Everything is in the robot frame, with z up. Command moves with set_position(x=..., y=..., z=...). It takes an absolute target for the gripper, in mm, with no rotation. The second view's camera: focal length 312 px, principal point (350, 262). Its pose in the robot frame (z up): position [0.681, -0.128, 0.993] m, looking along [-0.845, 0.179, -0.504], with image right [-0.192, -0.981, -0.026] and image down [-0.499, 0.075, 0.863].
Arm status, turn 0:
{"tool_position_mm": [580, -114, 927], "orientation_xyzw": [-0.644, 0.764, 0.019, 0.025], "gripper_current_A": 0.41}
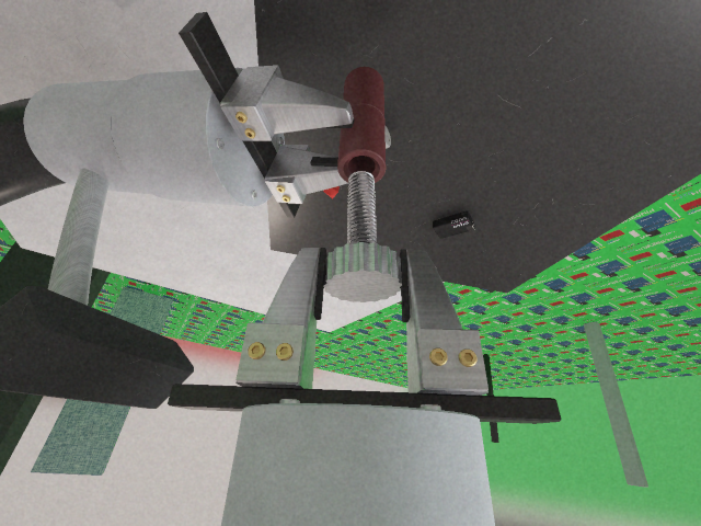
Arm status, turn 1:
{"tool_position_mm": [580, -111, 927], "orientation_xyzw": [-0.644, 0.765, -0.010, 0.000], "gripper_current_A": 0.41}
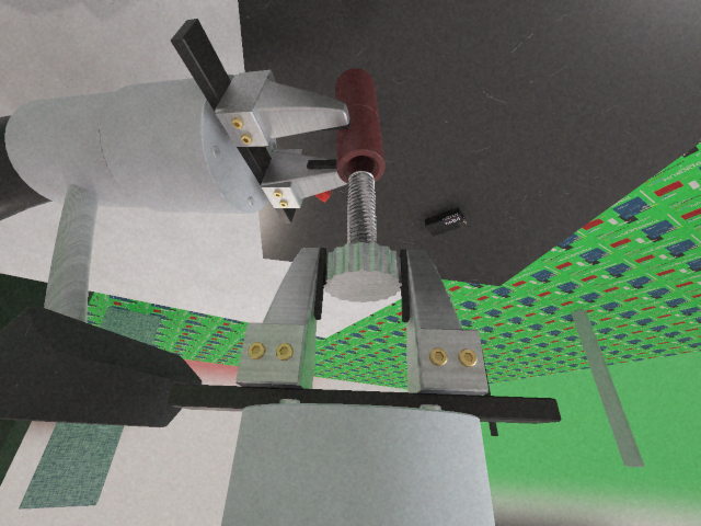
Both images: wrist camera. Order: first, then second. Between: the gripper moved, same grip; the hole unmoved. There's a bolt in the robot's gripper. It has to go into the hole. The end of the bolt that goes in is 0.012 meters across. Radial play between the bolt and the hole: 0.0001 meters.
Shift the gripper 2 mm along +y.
set_position(x=580, y=-109, z=927)

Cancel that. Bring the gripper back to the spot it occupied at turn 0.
set_position(x=580, y=-114, z=927)
